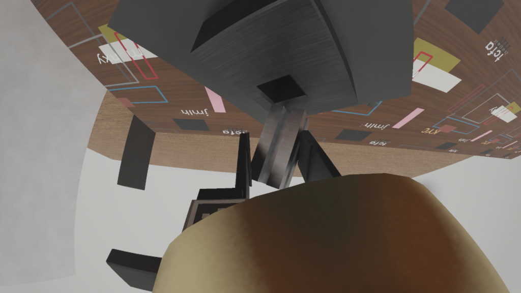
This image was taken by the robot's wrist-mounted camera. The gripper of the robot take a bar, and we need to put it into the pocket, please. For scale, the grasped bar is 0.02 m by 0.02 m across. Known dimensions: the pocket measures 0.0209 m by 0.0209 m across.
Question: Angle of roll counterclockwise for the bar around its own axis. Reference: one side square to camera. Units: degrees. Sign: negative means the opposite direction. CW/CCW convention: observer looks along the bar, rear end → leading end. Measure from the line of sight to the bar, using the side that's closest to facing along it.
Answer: 19

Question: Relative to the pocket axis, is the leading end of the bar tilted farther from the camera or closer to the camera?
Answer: Closer

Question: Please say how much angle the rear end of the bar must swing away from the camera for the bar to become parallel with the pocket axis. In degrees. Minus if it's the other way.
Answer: -9

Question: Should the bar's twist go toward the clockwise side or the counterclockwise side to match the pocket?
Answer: counterclockwise

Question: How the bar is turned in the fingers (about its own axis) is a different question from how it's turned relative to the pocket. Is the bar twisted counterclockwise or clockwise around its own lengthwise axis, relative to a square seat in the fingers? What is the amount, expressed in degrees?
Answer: Counterclockwise, 24 degrees

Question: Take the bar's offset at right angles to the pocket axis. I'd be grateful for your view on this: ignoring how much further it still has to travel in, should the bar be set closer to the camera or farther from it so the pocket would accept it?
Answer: closer

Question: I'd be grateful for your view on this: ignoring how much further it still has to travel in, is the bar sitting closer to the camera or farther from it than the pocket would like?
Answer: farther

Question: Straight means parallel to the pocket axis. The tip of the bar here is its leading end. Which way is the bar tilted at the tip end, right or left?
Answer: Right

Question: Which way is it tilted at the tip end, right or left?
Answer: right

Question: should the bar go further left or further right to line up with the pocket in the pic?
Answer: further left

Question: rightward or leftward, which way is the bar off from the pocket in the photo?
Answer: rightward
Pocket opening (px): (281, 92)
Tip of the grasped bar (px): (291, 113)
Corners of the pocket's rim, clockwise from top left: (255, 88), (289, 76), (305, 97), (275, 105)
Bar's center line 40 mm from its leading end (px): (270, 176)
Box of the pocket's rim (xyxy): [255, 76, 305, 105]
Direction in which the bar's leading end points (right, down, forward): [0.33, -0.94, 0.12]
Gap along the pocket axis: 6.1 mm
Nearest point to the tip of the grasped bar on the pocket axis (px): (281, 101)
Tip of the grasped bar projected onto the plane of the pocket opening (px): (291, 104)
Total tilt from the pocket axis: 19 degrees
